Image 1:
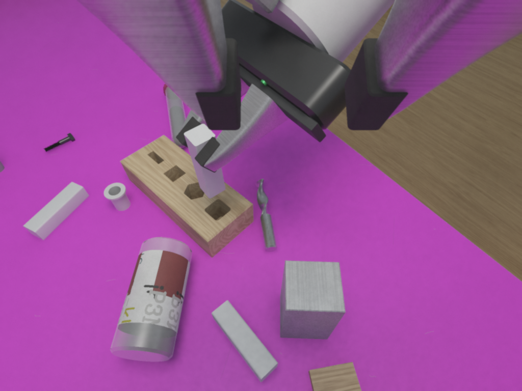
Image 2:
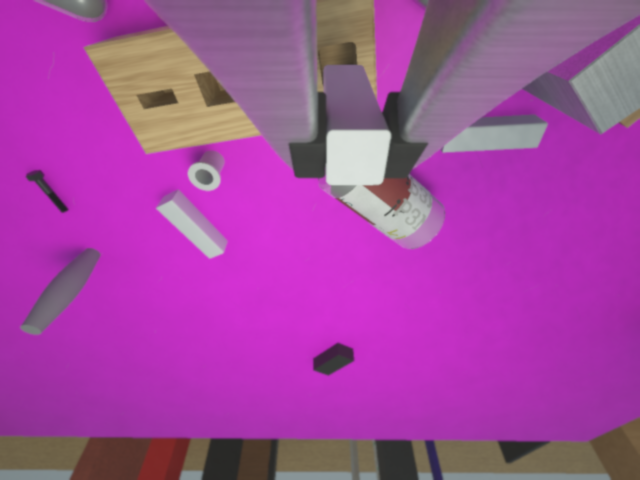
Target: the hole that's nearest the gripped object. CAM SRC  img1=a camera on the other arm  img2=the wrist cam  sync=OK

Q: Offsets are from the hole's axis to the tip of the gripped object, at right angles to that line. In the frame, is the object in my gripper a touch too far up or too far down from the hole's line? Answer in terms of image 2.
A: down
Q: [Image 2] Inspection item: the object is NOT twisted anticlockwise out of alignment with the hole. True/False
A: True
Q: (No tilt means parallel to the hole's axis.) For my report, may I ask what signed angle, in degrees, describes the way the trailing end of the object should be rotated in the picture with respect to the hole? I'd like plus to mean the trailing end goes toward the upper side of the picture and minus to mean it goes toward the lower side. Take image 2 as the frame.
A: +2°
